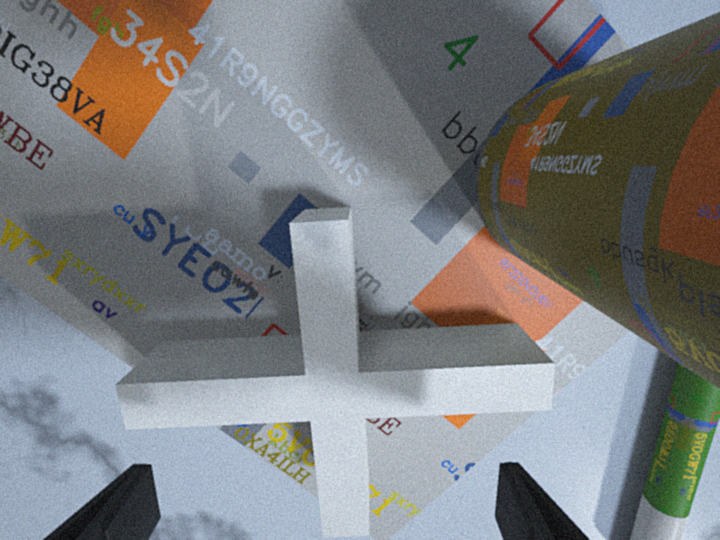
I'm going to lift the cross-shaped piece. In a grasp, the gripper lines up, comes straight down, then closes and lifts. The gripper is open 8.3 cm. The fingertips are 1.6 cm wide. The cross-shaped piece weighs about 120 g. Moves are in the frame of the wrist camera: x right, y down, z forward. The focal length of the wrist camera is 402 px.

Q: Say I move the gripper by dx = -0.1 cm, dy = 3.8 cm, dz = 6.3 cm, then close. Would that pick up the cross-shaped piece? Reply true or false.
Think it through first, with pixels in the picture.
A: Open fingertips: (232, 498) and (439, 498)
Their height above the table: 1.8 cm
Way in: clear.
The fingers overlap it by 1.5 cm from their tips.
Width at the pads: 1.6 cm
Once gripped, the pads press on it head-on.
Weight: about 120 g
Center of mass: (337, 372), 5.4 cm horizontally from the middle of where it's gripped
The pads can hold that.
Answer: true

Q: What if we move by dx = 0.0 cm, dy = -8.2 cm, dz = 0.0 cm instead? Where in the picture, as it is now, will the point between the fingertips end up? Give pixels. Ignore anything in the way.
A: (325, 155)

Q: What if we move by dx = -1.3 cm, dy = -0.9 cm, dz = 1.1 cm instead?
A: (280, 436)

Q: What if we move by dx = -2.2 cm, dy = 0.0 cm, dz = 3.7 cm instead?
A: (271, 430)

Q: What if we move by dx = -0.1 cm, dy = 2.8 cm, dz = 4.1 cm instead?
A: (332, 505)

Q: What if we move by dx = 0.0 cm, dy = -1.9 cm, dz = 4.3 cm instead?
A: (336, 370)

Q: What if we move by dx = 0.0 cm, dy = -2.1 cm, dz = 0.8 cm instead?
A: (328, 391)

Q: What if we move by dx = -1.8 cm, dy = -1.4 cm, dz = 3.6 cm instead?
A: (281, 388)
